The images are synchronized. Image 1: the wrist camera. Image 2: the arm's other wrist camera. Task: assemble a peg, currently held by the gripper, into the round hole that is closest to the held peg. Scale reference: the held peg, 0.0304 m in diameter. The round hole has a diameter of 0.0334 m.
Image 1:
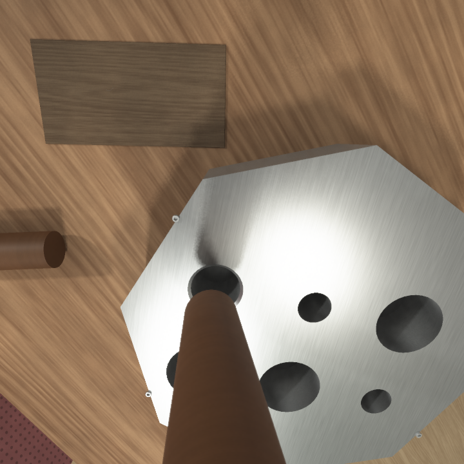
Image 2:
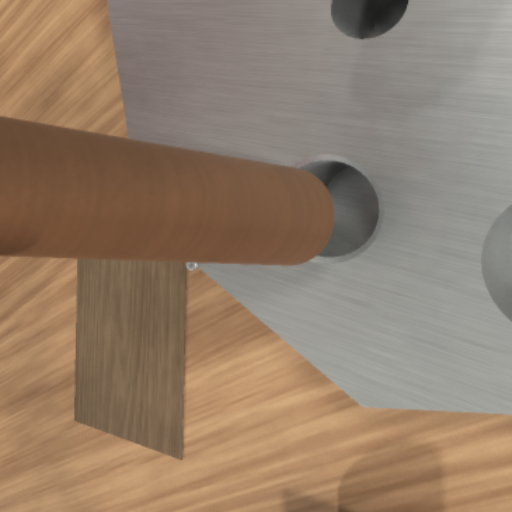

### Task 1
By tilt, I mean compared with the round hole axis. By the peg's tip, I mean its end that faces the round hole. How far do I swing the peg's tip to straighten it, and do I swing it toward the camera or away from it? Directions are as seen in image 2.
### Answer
10°, away from the camera

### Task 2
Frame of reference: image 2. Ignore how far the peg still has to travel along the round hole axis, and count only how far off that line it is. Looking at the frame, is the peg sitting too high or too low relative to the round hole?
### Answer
Too low

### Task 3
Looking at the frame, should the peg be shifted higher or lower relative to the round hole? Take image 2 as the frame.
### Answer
Higher

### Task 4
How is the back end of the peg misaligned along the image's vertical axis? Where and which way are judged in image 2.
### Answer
Tilted up

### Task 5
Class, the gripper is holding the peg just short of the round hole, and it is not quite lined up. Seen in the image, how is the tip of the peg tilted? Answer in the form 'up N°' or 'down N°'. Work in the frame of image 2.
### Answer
down 6°
